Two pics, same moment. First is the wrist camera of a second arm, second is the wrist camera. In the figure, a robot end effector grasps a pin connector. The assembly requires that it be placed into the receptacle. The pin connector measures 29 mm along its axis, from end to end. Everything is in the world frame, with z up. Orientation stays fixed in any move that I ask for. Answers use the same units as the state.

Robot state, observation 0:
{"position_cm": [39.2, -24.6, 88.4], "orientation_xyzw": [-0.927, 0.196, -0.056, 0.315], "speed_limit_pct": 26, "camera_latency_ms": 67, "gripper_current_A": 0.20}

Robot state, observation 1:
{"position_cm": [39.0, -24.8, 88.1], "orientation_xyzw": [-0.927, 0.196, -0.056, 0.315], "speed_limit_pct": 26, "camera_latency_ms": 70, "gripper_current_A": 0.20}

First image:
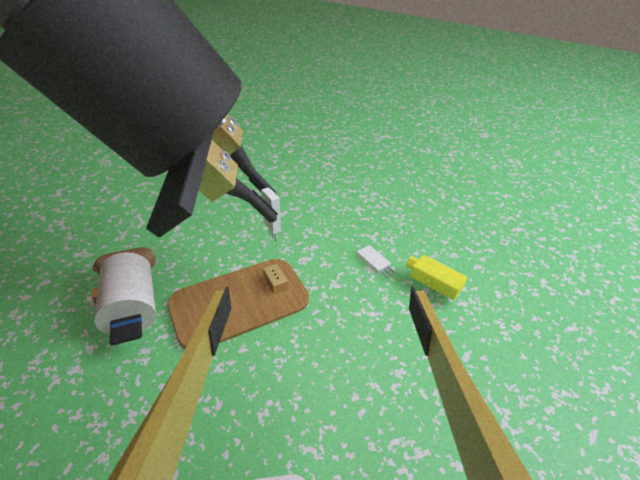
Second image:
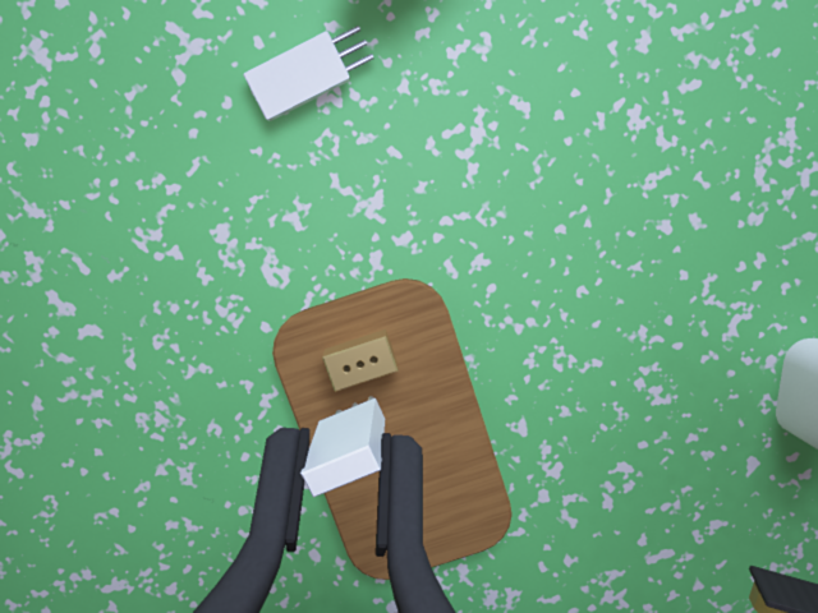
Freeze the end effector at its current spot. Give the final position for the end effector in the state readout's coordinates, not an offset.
[39.0, -24.8, 88.1]

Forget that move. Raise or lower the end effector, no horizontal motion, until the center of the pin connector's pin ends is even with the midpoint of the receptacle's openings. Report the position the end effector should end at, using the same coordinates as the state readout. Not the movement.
[39.0, -24.8, 85.1]

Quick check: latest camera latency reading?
70 ms

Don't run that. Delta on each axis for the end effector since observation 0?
[-0.2, -0.2, -0.3]
